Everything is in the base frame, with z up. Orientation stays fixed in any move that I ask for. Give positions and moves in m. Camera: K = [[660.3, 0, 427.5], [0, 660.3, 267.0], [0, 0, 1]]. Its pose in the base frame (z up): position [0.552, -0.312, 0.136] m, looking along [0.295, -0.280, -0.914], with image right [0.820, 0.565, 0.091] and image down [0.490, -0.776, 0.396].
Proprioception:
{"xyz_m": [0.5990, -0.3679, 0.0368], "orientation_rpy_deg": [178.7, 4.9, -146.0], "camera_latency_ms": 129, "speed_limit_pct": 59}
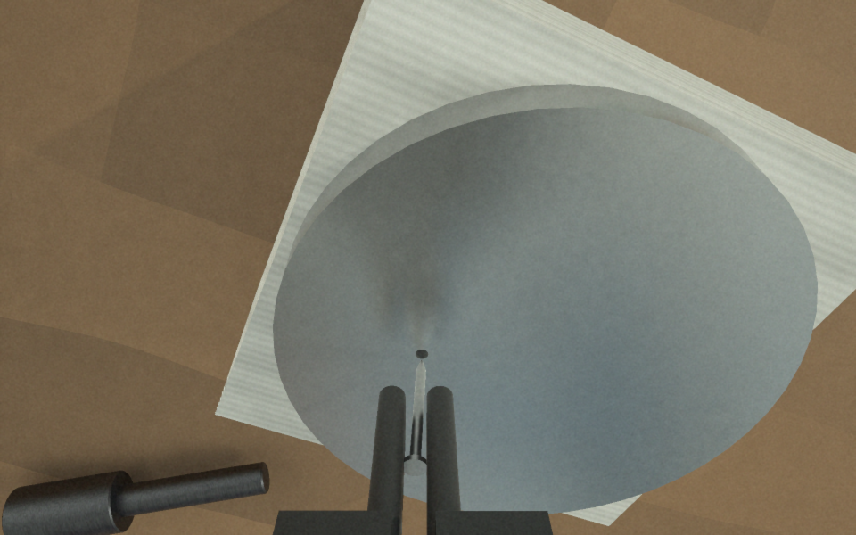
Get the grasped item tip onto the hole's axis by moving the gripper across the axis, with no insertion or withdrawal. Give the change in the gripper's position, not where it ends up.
[-0.0002, 0.0003, 0.0001]
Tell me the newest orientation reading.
[178.7, 4.9, -146.0]
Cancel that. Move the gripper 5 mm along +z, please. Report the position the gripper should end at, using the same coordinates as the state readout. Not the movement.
[0.5990, -0.3679, 0.0418]
